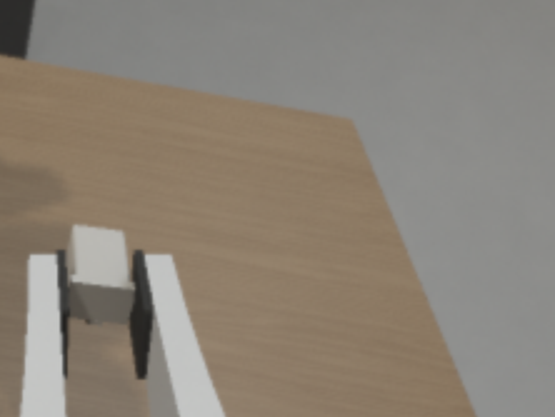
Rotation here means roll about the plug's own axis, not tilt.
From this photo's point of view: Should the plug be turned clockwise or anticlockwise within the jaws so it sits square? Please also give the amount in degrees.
Anticlockwise, 8°
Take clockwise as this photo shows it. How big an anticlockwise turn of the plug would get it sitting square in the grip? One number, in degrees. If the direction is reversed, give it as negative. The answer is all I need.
+8
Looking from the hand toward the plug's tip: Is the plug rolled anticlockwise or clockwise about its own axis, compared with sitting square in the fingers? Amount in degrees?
Clockwise, 8°
